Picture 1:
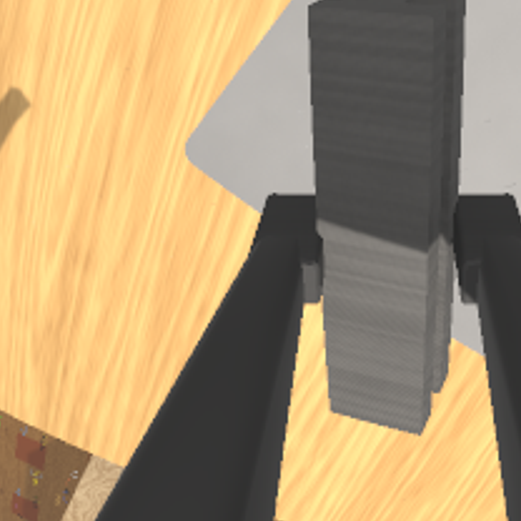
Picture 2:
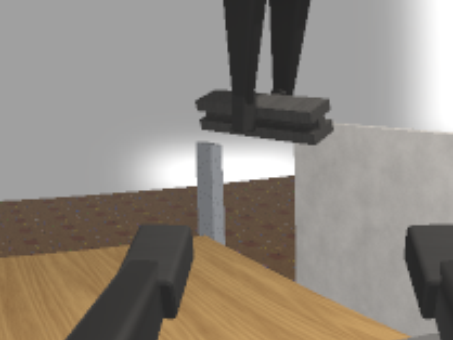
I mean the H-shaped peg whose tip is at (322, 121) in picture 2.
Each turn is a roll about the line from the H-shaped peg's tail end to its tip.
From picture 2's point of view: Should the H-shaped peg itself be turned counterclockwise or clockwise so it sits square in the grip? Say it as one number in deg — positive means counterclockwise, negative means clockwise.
-20
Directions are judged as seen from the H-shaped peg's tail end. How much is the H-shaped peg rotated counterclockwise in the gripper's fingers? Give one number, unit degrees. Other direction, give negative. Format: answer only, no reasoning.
-20
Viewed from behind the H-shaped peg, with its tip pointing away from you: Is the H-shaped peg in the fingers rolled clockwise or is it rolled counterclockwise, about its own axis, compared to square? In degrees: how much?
Clockwise, 20 deg
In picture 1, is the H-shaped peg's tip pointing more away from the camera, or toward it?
Away
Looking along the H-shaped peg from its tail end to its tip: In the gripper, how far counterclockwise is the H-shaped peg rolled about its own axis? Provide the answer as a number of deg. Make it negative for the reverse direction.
-20
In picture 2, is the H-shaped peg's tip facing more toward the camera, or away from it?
Toward
